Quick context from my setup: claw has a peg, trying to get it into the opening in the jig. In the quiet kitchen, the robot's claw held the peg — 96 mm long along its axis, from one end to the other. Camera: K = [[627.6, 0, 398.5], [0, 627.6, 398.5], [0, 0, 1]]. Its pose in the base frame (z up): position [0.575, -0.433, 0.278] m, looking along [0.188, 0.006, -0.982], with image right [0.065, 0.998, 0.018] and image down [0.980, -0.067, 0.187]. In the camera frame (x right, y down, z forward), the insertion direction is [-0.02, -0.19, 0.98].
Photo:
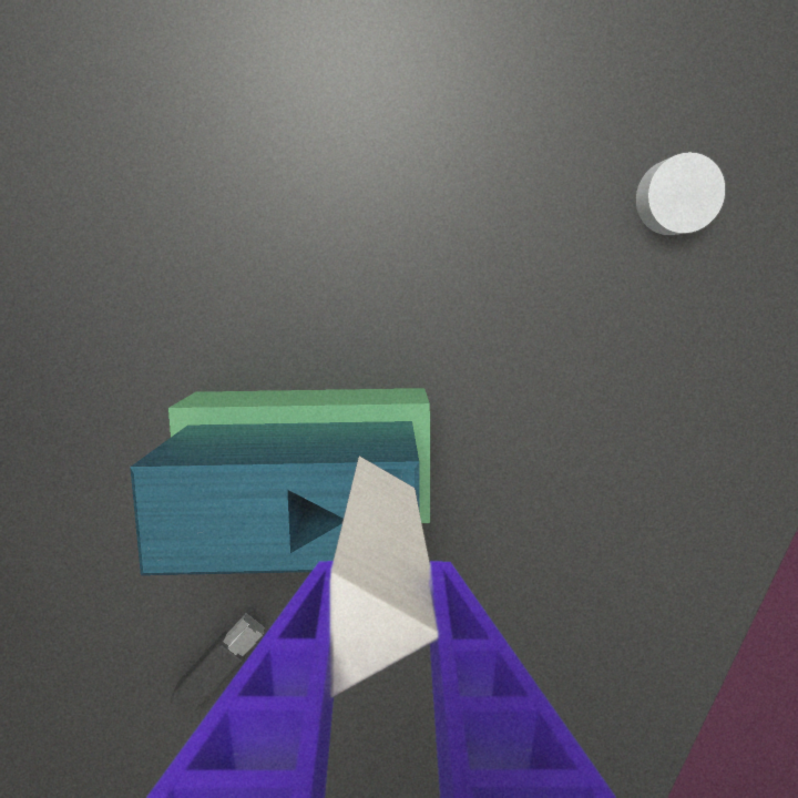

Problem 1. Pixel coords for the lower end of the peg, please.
(377, 487)
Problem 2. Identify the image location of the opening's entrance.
(308, 521)
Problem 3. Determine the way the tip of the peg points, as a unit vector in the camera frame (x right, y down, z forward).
[-0.02, -0.08, 1.00]
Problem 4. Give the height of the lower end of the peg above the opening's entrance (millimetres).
5.4 mm
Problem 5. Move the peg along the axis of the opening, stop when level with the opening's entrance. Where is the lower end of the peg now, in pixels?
(377, 481)
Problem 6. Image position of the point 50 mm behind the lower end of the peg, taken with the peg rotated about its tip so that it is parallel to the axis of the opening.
(374, 561)
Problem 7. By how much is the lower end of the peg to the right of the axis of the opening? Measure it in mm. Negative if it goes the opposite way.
+18.5
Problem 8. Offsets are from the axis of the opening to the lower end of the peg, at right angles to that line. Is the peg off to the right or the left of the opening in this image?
The right
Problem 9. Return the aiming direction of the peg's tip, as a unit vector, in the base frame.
[0.10, -0.01, -0.99]
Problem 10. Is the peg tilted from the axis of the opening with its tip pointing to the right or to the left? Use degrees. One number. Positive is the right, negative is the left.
+1
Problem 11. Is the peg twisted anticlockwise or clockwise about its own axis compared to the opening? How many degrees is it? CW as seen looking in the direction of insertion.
Clockwise, 2°
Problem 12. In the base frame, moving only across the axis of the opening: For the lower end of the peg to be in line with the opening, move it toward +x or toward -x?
+x
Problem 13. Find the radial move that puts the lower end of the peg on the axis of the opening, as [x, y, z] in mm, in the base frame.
[11.2, -22.3, 0.0]
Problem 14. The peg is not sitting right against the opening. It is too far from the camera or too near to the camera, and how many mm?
Too near to the camera, by 16.7 mm.
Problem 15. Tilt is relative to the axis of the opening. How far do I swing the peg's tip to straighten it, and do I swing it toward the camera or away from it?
6°, toward the camera
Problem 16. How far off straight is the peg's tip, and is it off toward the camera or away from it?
6°, away from the camera
